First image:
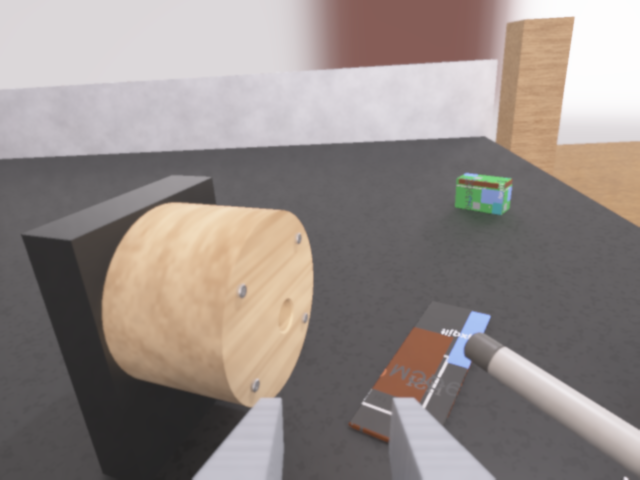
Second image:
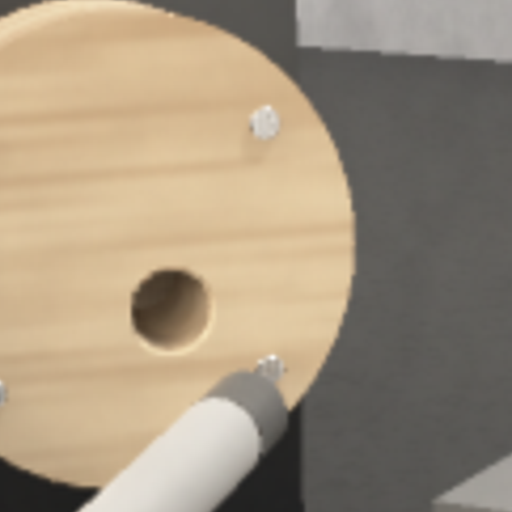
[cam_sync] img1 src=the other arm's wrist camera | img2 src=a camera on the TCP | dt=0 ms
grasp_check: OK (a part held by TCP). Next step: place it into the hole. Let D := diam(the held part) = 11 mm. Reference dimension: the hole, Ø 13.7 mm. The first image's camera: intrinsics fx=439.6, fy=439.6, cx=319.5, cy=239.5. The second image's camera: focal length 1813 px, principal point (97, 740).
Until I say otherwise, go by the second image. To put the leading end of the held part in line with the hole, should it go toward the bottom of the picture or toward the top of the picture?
down
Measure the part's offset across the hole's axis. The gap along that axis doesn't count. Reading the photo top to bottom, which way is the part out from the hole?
Toward the top
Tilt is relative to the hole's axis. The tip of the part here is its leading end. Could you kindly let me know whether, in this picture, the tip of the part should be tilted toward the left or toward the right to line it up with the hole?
The tip should be tilted toward the left.
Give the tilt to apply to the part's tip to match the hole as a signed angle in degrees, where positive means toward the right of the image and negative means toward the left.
-32°
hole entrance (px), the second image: (171, 311)
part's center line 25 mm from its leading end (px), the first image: (535, 385)
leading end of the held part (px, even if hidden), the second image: (251, 407)
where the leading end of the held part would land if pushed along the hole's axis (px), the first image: (284, 313)
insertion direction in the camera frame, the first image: [-0.93, -0.09, 0.35]
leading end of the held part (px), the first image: (471, 343)
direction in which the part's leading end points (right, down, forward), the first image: [-0.59, -0.38, 0.71]
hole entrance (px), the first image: (286, 315)
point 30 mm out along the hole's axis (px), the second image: (202, 349)
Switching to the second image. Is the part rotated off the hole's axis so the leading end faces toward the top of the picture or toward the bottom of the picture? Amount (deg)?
9 degrees up
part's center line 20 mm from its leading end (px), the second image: (192, 466)
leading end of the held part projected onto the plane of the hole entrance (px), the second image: (163, 299)
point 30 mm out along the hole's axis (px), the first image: (352, 326)
